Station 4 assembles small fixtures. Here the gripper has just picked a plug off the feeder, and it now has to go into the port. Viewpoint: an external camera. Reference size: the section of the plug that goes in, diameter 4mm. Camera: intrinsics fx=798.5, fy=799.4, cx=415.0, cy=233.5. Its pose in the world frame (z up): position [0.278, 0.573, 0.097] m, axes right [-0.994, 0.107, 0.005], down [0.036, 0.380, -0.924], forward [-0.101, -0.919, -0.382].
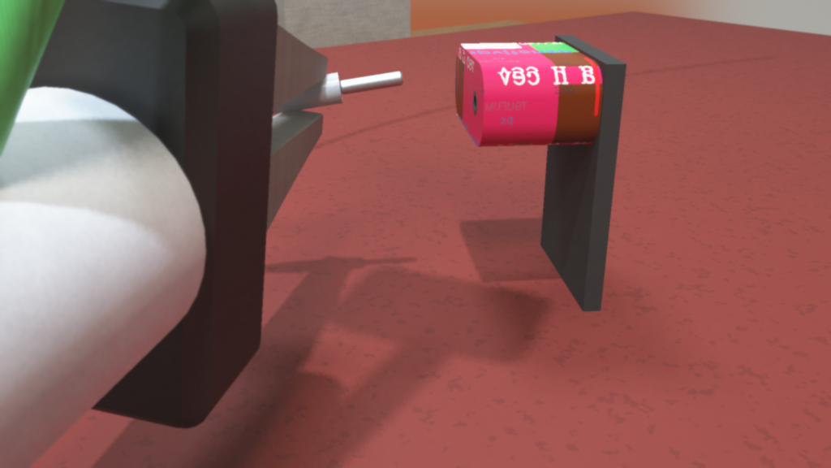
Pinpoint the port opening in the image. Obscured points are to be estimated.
(475, 102)
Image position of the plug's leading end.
(402, 78)
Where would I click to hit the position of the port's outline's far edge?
(473, 102)
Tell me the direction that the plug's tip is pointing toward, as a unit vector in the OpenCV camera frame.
[0.99, -0.17, 0.04]
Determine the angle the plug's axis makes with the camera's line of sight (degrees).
87
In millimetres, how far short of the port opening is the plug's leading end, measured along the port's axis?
20.9 mm
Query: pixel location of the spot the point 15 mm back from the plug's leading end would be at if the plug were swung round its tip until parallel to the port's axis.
(349, 79)
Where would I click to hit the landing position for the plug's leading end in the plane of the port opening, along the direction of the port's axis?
(474, 76)
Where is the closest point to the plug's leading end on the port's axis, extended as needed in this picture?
(403, 104)
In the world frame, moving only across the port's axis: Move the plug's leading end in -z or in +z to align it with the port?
-z
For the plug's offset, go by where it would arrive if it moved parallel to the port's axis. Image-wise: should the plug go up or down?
Down
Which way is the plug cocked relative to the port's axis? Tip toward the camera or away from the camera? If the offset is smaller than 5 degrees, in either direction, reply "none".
none
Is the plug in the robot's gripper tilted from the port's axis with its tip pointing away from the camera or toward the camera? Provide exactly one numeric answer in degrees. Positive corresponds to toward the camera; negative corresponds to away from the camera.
2
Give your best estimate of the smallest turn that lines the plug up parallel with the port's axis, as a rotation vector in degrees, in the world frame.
[0, -8, 0]
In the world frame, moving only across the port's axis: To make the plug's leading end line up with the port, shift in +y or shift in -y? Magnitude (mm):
2.4 mm +y
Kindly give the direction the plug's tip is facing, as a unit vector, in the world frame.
[-0.99, 0.00, 0.14]
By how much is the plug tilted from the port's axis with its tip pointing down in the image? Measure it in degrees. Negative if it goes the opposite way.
-8
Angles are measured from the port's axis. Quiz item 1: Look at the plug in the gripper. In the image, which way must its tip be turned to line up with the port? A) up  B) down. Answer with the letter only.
B
